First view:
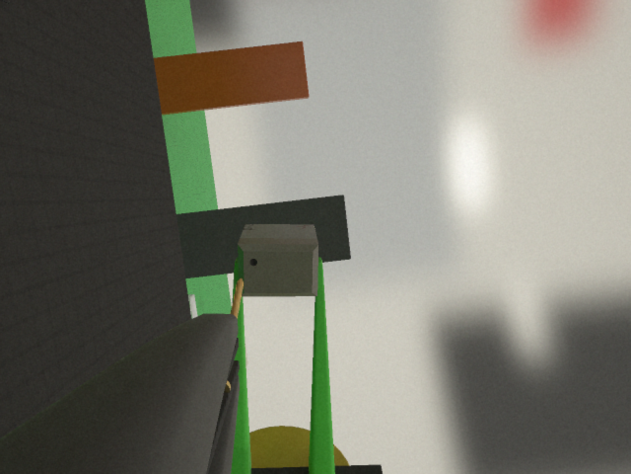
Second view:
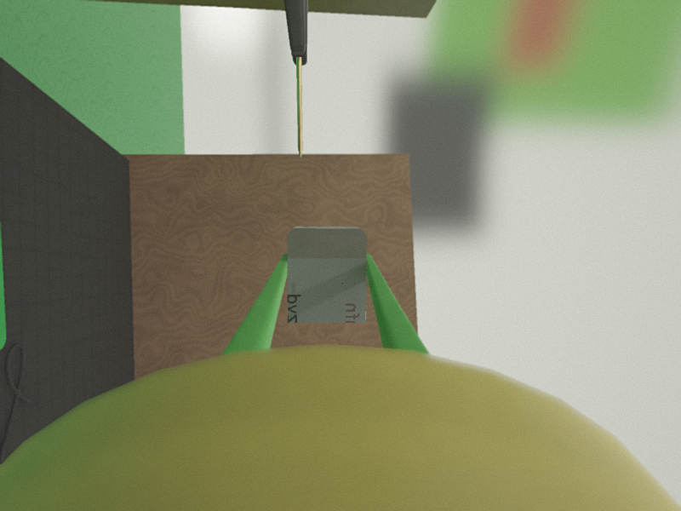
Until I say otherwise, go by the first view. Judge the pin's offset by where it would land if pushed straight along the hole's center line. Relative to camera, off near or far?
Near

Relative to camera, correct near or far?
Far

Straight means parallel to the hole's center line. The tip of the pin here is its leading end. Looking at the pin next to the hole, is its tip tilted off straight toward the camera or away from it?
Its tip is tilted off toward the camera.

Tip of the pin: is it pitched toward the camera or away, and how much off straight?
Toward, 8.6°

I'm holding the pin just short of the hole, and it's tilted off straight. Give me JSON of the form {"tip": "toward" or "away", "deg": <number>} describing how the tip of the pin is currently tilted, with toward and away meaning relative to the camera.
{"tip": "toward", "deg": 8.6}

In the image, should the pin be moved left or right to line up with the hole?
Right
